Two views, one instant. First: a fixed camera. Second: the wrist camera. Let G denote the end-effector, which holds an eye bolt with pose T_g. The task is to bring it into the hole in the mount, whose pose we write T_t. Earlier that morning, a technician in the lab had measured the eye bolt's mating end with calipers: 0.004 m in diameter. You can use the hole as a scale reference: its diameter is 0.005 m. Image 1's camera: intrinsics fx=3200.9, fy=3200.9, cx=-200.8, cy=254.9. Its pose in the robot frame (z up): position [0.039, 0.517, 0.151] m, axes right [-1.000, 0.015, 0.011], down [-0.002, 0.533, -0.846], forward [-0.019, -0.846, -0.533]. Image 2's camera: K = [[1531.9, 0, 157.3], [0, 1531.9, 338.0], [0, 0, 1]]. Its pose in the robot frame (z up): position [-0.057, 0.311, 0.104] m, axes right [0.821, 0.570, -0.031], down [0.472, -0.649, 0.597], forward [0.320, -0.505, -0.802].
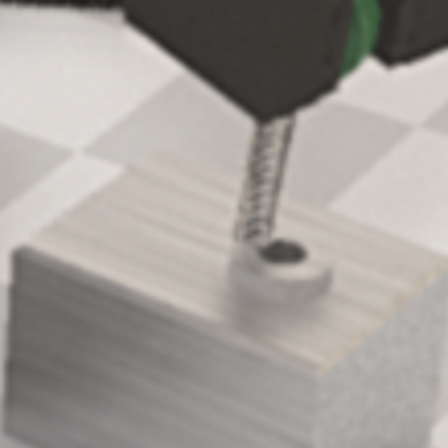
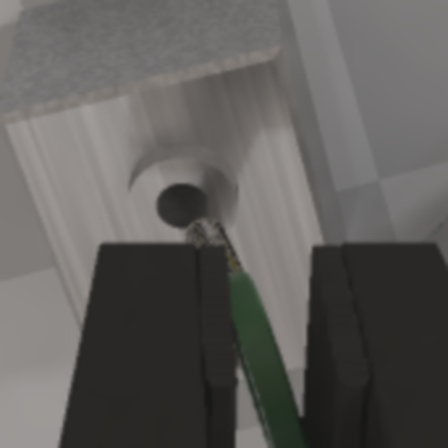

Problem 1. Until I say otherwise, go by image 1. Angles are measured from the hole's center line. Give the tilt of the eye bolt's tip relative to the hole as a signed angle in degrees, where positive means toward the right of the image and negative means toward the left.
-4°
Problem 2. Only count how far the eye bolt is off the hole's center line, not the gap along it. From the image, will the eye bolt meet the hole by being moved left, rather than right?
No
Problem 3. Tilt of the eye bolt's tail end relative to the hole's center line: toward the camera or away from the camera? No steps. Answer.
Toward
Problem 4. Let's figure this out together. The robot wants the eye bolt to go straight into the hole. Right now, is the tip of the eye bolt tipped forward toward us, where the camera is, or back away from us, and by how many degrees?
Back away from us, 15 degrees.
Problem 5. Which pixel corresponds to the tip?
[251, 235]
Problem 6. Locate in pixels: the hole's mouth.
[282, 252]
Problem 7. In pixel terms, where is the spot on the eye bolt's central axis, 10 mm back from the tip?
[265, 165]
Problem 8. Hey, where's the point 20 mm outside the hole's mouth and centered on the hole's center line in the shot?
[301, 76]
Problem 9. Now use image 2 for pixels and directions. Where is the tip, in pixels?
[204, 237]
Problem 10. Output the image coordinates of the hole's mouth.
[182, 206]
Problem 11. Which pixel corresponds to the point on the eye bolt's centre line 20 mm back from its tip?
[239, 319]
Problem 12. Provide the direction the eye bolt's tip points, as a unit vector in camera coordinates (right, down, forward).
[-0.11, -0.39, 0.91]
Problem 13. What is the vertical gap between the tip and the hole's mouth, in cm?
0.2
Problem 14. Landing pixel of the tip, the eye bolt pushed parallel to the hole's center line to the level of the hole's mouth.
[204, 228]
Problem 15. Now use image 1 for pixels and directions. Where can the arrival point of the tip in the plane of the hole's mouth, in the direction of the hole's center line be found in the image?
[250, 248]
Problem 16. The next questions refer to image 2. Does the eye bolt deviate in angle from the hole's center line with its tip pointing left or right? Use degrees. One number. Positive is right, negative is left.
-8
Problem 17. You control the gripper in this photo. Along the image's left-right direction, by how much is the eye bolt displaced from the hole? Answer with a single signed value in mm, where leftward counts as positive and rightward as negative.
-2 mm
